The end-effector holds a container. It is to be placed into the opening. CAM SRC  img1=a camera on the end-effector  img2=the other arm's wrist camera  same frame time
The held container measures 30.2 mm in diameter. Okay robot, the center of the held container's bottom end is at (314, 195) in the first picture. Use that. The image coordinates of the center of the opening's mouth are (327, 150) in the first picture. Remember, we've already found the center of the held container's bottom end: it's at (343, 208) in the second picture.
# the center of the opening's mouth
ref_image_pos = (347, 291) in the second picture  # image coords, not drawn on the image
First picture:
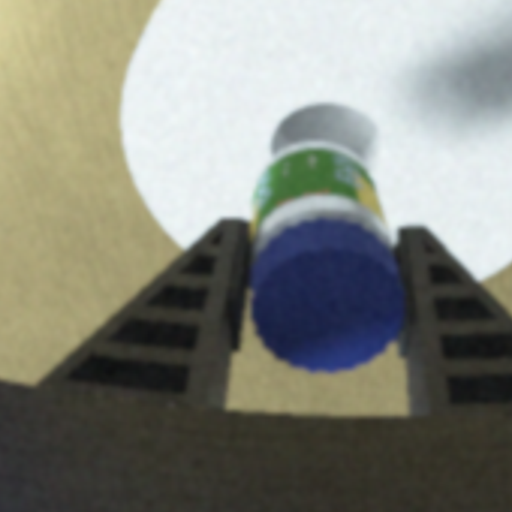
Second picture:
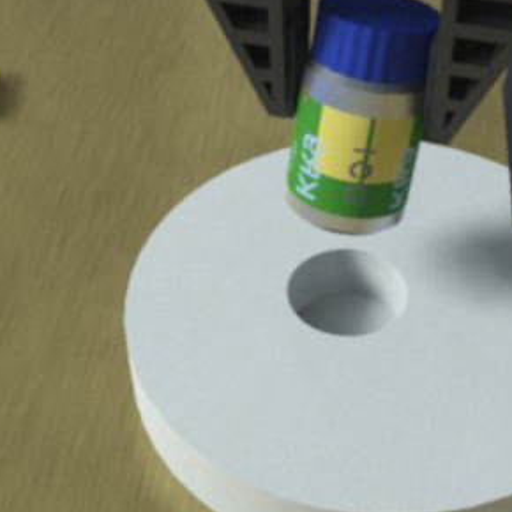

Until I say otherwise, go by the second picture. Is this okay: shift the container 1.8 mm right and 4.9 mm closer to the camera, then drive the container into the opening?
No. Swing the container's back end 8 degrees left and 14 degrees closer to the camera, pivoting on its leading end. Then make that move, and guide it straight in.

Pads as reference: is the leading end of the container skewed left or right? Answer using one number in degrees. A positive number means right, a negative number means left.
-5
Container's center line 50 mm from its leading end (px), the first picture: (328, 309)
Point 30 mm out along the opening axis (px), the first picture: (324, 224)
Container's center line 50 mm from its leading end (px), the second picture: (379, 16)
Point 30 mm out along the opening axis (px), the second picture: (350, 205)
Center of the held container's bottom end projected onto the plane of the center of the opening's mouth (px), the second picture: (340, 277)
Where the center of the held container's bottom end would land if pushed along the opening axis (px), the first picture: (317, 137)

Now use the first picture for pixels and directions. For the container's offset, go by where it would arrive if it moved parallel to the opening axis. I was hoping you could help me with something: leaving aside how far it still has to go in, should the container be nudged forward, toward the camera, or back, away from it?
back

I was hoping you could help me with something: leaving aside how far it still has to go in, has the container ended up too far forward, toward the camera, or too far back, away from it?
forward
